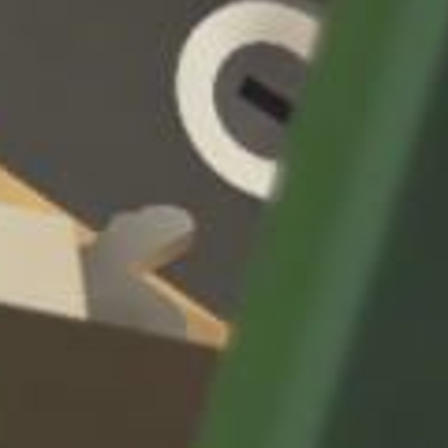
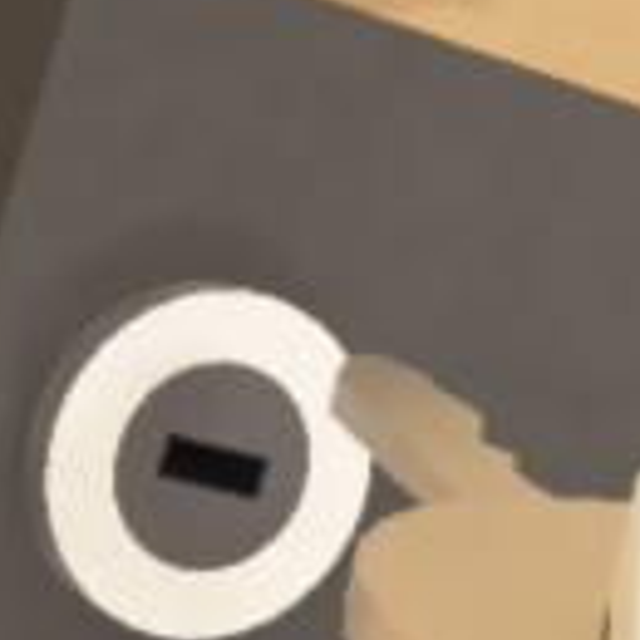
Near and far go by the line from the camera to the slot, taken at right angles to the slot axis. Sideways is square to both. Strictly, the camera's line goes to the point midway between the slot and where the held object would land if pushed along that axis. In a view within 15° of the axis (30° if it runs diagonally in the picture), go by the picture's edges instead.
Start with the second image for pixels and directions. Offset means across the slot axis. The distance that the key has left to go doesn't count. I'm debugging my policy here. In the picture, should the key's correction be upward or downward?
Downward
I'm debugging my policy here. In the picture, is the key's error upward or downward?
Upward
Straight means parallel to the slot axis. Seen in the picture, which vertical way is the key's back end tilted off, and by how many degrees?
Down, 11°
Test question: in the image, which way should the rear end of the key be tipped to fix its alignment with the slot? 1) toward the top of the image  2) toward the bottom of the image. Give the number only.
1
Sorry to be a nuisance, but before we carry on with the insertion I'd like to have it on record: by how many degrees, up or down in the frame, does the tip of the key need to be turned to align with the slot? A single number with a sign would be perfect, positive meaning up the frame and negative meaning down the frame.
-11°
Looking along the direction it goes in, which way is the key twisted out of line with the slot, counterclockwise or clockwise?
It's twisted 13° counterclockwise out of line.
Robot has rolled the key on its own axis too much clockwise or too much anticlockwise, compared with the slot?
anticlockwise
